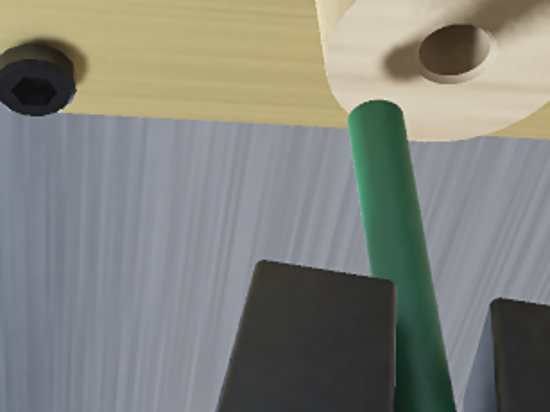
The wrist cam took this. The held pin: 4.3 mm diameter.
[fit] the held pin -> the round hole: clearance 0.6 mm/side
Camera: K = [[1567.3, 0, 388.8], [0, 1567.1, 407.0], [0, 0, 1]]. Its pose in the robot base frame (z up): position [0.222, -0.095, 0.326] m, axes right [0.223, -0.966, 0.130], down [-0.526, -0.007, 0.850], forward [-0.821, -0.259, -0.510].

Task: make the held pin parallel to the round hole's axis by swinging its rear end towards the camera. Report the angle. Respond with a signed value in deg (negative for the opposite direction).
0

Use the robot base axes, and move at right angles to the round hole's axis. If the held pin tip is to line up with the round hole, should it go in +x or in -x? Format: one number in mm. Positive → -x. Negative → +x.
-3.4

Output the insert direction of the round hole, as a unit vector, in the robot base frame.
[0.00, 0.00, -1.00]

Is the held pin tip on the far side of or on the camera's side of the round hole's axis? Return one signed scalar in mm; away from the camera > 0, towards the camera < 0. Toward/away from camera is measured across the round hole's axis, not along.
1.0

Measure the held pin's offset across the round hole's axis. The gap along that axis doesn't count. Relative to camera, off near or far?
Far

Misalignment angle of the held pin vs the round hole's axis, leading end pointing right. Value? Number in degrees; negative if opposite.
0
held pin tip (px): [375, 117]
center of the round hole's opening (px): [455, 54]
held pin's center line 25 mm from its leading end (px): [421, 398]
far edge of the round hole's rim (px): [459, 79]
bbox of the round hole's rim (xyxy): [420, 28, 491, 80]
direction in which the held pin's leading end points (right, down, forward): [-0.13, -0.85, 0.51]
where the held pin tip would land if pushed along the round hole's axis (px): [369, 81]
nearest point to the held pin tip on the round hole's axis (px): [463, 90]
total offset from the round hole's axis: 6.9 mm
